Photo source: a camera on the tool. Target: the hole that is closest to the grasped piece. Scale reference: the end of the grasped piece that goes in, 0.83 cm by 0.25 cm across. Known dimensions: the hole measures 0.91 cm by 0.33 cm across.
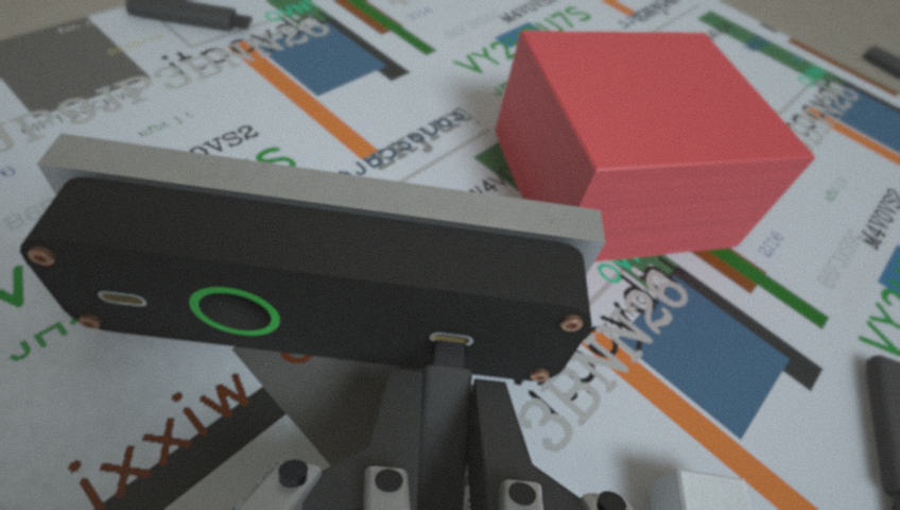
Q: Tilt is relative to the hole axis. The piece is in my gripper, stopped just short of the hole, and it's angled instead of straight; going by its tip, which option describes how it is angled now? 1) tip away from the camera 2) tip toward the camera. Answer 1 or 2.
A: 2
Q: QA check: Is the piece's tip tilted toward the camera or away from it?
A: The tip is tilted 8° toward the camera.
